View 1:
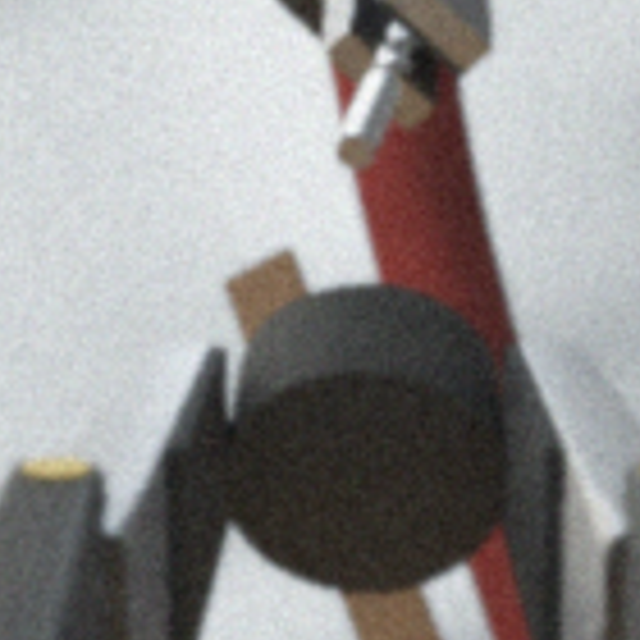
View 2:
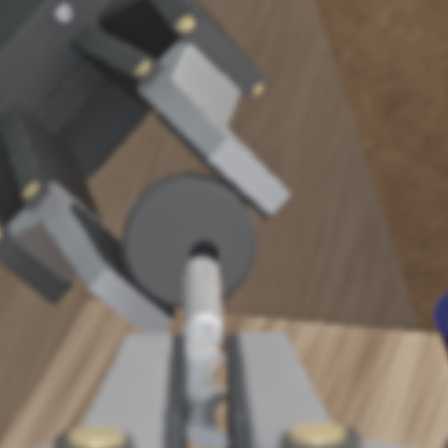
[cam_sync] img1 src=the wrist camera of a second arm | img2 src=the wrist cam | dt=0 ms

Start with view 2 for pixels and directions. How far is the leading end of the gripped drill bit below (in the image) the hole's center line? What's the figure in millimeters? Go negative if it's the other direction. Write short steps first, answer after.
Leading end at (201, 273), hole at (204, 253)
Gap along the axis ≈ 56.3 mm
Pushed straight in, it lands at (201, 234)
Its miss has a component of 19.0 px toward the top of the picture
Scale that way ≈ 4.84 px/mm
Offset = 19.0 / 4.84 = 3.9 mm
Answer: -3.9

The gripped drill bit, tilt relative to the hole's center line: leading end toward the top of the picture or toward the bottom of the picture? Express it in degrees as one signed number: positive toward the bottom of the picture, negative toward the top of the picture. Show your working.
Leading end at (201, 273)
50 mm back along its center line: (204, 391)
If it were straight, that would be at (202, 327)
The difference has a component of 65.2 px toward the bottom of the picture
At about 7.62 px/mm, that's 65.2 / 7.62 = 8.6 mm
Its tail end leans asin(8.6 / 50) = 10° that way, so its leading end points toward the top of the picture
Answer: -10
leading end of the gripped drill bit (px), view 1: (353, 152)
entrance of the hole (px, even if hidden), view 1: (360, 415)
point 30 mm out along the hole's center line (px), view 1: (367, 272)
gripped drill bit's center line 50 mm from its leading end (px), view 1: (400, 49)
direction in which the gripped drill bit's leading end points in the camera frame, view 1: [-0.15, 0.25, -0.96]
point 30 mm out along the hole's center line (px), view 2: (204, 274)
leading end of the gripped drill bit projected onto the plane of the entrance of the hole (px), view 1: (336, 391)

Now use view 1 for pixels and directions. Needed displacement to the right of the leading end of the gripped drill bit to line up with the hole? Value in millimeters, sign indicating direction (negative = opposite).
2.7

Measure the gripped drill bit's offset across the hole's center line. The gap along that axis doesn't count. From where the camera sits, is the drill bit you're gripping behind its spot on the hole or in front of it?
In front

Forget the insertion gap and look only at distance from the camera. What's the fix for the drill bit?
Move it away from the camera.
